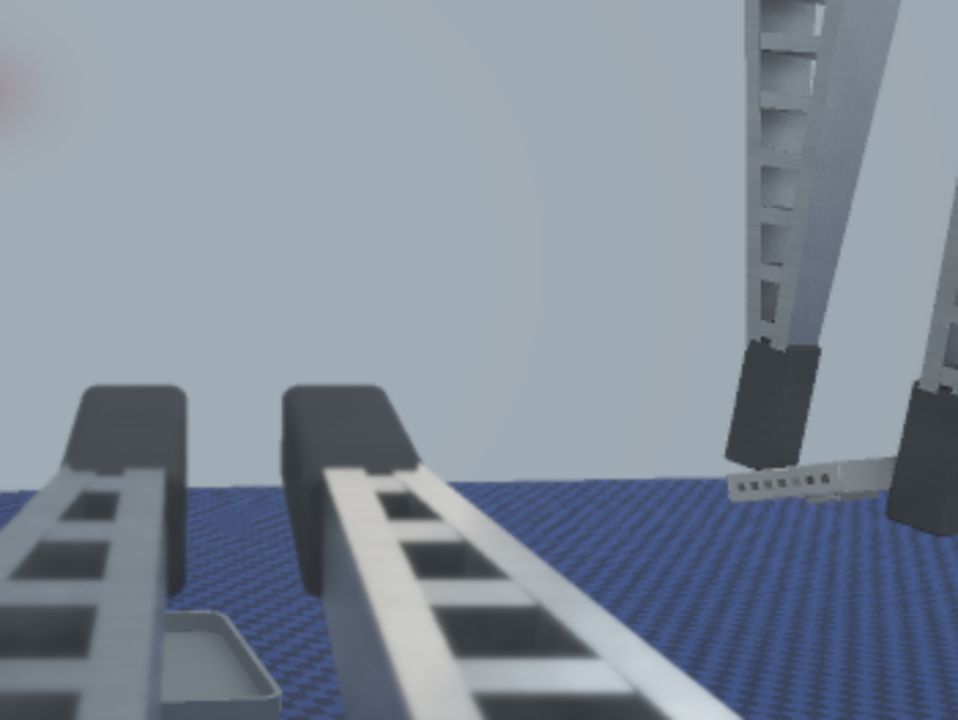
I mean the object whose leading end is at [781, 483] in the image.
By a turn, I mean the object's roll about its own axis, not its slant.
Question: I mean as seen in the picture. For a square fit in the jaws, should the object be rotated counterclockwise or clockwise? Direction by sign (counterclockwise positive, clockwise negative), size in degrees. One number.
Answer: -25
